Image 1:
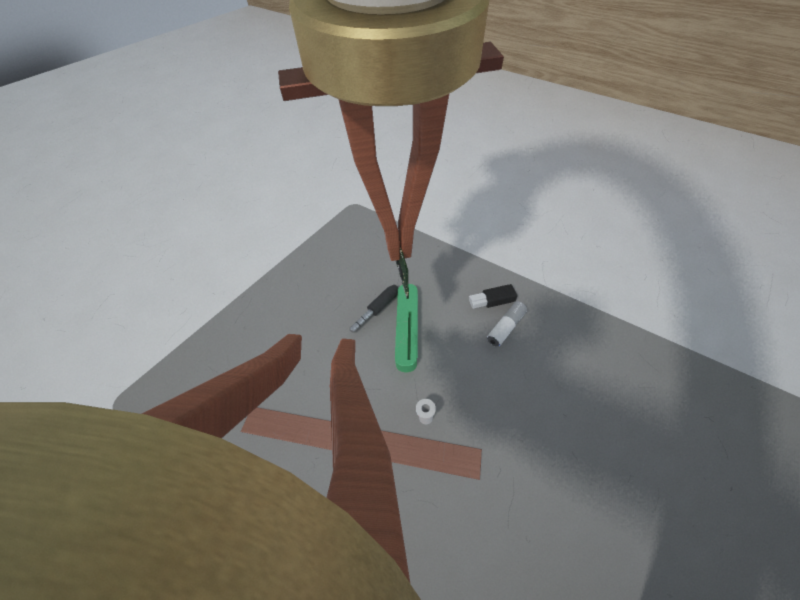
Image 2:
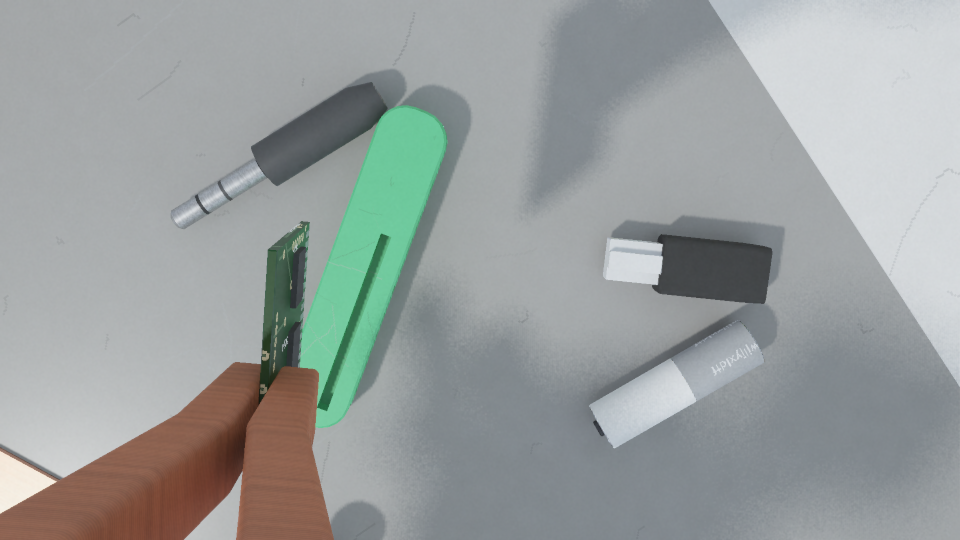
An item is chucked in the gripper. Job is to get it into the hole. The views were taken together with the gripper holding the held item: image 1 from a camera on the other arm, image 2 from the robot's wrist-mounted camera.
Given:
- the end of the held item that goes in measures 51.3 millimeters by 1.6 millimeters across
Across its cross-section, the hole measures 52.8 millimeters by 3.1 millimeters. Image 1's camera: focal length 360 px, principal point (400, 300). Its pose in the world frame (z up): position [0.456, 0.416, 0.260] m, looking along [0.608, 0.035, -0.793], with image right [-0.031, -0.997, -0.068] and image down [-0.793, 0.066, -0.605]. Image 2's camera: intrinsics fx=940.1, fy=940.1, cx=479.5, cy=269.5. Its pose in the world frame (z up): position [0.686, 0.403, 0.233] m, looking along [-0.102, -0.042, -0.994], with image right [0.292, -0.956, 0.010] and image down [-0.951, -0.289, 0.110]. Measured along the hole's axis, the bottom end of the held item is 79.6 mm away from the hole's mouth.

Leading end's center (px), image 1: (399, 272)
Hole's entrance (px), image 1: (409, 334)
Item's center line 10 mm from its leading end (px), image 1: (399, 264)
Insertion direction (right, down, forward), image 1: [0.07, 0.61, 0.79]
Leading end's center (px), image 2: (296, 351)
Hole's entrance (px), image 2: (353, 323)
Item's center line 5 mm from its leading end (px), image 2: (292, 358)
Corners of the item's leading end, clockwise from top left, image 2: (301, 224), (309, 224), (292, 472), (284, 471)
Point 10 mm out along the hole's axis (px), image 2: (349, 329)
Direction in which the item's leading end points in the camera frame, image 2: [-0.03, -0.18, 0.98]
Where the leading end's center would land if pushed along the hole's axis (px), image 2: (349, 295)
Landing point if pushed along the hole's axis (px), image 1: (405, 328)
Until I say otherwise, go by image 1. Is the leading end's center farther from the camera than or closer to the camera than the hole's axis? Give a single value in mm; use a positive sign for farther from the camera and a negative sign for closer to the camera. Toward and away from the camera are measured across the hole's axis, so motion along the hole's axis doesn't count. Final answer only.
7.3
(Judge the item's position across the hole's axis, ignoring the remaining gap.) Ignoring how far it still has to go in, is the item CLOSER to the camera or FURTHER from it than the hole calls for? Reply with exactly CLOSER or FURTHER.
FURTHER
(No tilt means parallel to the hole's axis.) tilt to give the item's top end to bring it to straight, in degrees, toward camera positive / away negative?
-4°
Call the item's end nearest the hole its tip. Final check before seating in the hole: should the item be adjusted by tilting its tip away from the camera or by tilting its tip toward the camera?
It should be adjusted by tilting its tip 4° toward the camera.
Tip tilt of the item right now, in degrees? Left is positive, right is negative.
+2°
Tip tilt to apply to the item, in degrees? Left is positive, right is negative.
-2°
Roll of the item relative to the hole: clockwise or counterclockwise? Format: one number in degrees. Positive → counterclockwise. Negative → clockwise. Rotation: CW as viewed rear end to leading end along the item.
15
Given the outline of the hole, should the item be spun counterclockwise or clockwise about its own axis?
Clockwise
